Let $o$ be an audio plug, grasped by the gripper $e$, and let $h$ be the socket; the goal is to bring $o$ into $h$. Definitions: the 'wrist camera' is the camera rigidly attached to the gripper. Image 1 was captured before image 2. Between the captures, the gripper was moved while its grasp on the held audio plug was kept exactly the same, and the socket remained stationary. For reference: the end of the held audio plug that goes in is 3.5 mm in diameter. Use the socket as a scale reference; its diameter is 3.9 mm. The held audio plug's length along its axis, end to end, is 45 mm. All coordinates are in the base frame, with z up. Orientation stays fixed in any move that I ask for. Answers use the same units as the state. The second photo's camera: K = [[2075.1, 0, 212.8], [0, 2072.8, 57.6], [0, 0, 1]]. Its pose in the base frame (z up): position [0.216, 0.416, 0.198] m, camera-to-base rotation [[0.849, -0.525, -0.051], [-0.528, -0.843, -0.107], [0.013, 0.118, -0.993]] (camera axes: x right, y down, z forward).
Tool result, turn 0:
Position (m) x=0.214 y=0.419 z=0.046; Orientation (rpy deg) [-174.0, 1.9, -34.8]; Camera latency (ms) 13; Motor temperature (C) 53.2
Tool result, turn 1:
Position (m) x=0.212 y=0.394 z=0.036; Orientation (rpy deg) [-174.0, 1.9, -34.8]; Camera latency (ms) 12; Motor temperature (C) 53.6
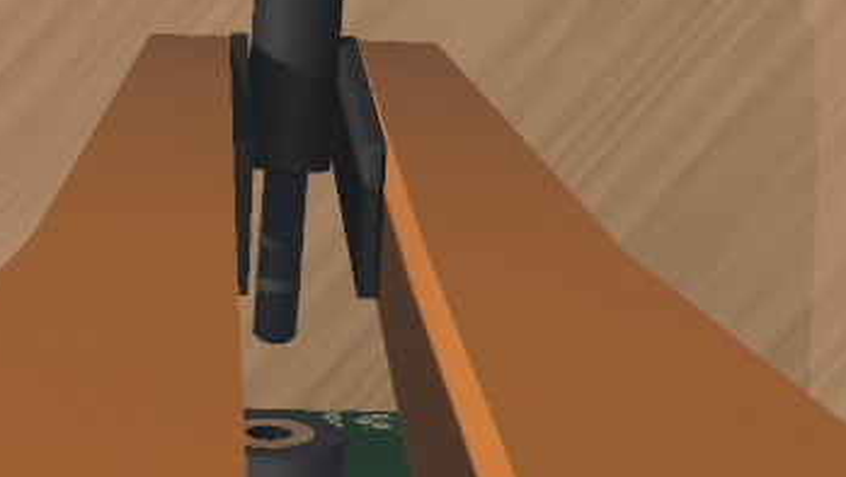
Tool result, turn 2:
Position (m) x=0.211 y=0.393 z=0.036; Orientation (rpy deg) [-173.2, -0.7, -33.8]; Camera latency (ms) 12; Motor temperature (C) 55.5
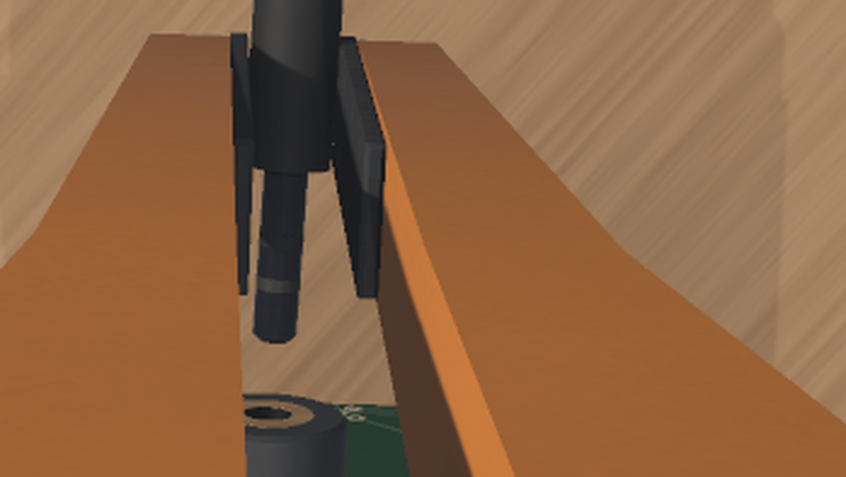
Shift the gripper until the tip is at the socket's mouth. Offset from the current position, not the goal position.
x=-0.004 y=-0.005 z=-0.001
